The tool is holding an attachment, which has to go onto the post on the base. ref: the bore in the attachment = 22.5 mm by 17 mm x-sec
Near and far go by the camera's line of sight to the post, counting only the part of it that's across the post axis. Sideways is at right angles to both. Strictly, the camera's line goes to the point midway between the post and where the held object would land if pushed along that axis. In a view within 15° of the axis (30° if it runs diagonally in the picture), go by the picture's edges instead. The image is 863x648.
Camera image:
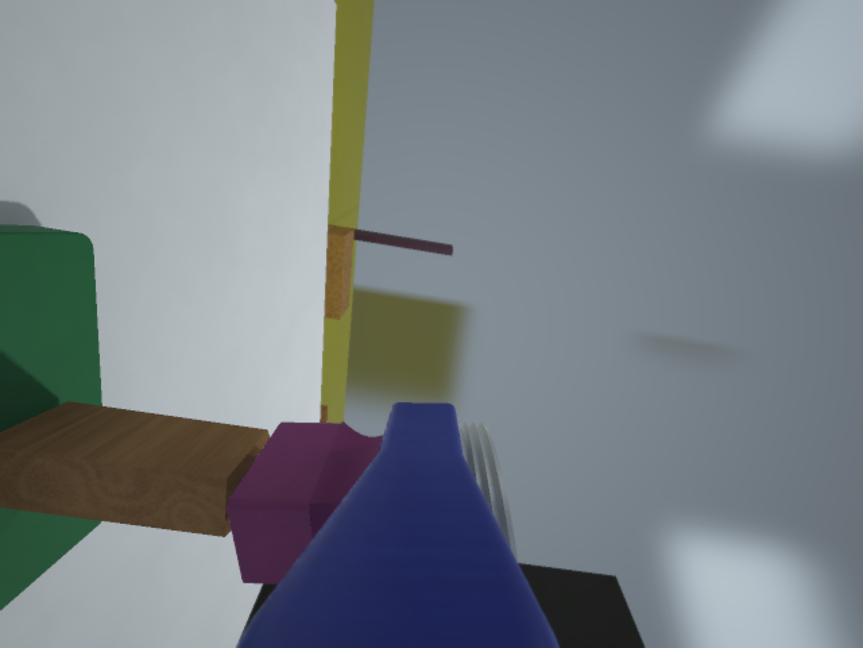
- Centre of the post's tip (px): [255, 479]
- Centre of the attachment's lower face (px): [264, 494]
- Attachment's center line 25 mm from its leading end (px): [366, 496]
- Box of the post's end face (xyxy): [237, 440, 271, 525]
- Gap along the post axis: 5.9 mm
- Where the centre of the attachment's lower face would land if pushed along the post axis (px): [239, 490]
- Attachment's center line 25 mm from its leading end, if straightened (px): [366, 508]

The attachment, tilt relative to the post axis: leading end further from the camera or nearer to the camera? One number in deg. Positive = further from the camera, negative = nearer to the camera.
+5.4

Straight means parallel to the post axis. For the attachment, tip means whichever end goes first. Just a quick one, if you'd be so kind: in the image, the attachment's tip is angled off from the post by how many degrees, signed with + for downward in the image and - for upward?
+6.1°

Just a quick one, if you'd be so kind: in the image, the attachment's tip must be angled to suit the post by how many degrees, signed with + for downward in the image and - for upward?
-6.1°

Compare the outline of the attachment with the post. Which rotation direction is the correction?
Clockwise

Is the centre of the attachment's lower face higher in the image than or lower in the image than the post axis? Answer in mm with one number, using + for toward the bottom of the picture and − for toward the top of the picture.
+3.0

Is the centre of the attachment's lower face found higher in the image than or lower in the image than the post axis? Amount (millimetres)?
Lower, 3.0 mm

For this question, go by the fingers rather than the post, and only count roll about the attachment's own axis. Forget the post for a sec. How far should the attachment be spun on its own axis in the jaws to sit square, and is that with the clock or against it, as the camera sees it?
7.2 degrees with the clock

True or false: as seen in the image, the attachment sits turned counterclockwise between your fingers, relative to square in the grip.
True

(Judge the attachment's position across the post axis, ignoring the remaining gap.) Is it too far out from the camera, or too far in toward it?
Too far in toward the camera, 8.8 mm.
